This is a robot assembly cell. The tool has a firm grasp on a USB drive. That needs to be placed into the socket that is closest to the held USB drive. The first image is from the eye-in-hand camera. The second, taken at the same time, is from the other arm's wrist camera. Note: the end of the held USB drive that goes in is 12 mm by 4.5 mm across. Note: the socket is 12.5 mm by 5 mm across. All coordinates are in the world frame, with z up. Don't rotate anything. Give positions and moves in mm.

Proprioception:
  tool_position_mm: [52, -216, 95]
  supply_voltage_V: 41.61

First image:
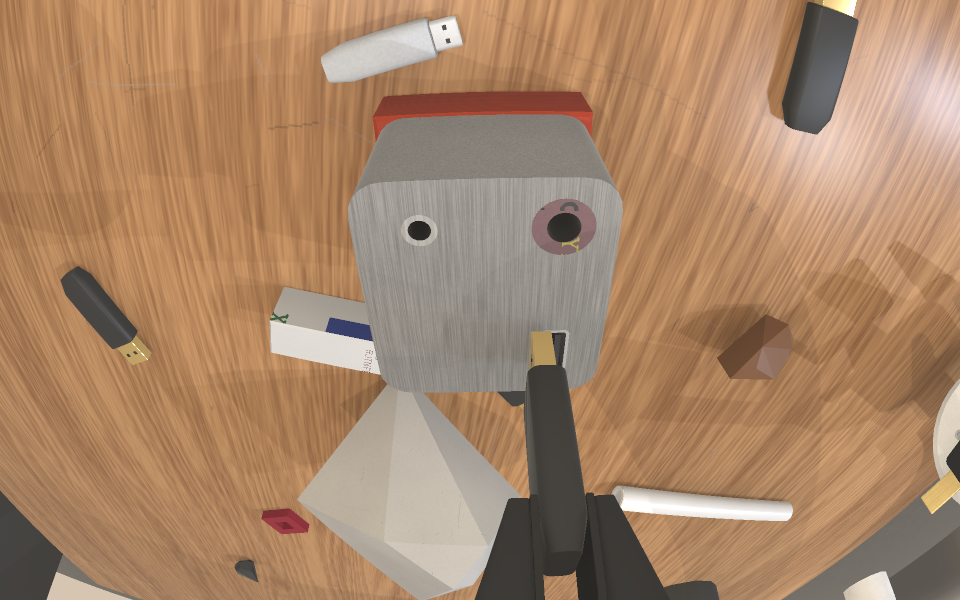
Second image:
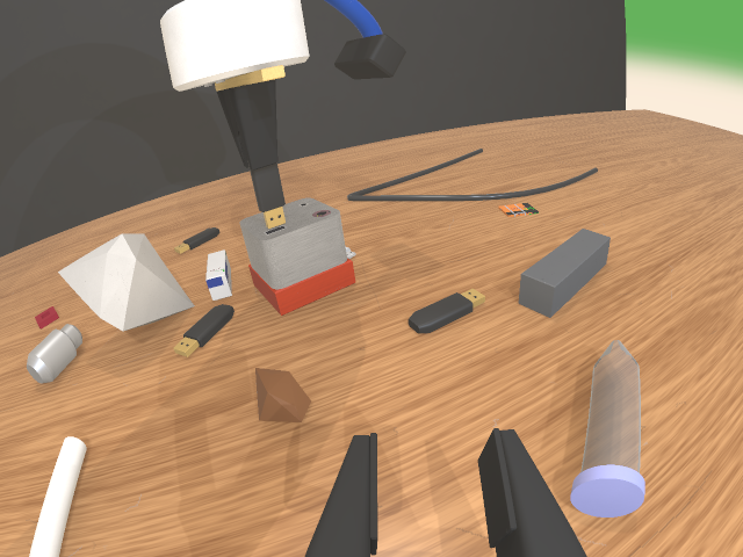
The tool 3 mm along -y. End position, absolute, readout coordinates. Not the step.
[52, -219, 95]
